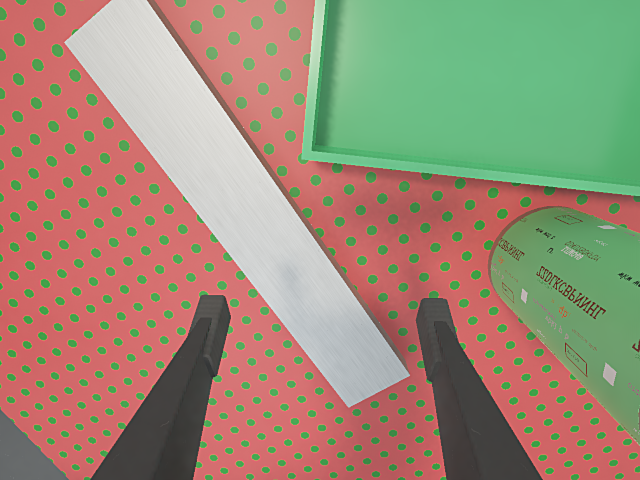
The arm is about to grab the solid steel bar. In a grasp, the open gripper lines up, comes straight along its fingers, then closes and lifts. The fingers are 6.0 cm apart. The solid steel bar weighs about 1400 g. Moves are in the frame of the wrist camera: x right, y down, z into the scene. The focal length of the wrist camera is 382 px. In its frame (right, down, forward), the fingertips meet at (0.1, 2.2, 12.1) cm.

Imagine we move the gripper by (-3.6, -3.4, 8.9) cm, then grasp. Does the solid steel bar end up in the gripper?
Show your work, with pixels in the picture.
Open fingertips: (202, 216) and (310, 217)
Their height above the table: 1.1 cm
Way in: a finger hits the solid steel bar at (311, 235).
Answer: No
